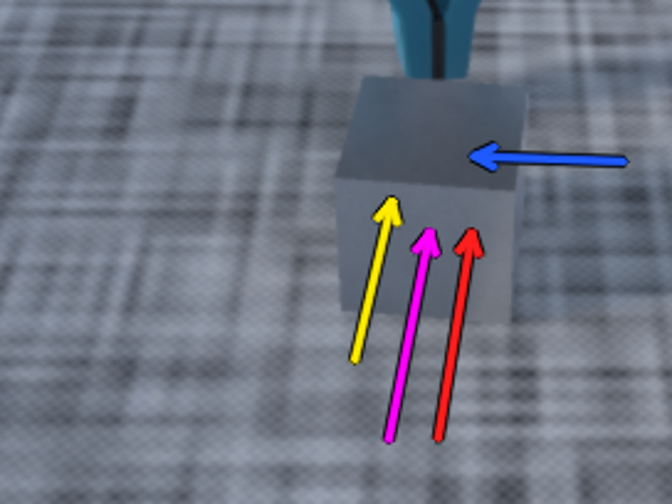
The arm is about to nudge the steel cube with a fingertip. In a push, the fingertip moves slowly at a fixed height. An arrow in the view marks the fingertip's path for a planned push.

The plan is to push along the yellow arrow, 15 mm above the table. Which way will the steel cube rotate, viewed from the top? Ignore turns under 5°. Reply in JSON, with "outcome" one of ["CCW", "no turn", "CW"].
{"outcome": "CW"}

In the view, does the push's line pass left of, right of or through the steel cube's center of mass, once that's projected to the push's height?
Left of it

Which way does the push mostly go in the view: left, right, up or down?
up

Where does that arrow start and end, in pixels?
From (354, 360) to (392, 201)
